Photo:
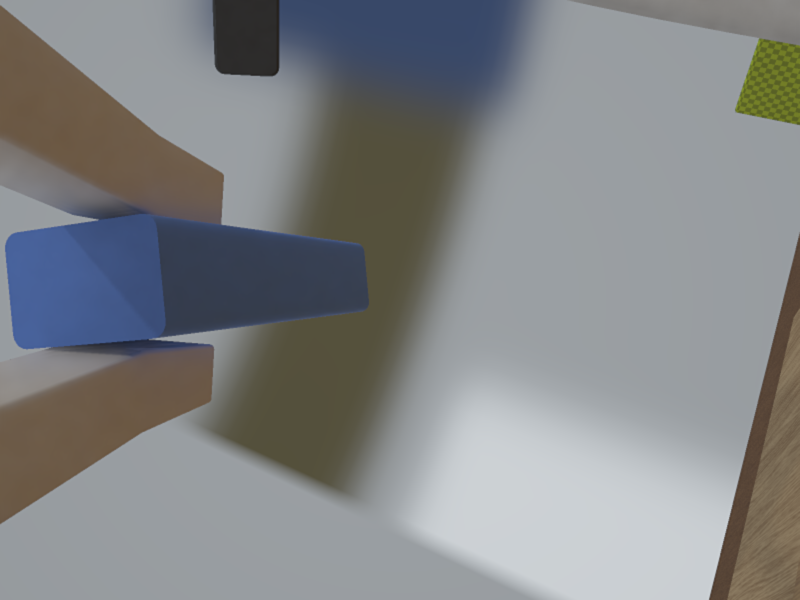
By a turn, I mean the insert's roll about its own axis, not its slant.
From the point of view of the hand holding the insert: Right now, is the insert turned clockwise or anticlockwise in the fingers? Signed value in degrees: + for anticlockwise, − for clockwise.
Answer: 8
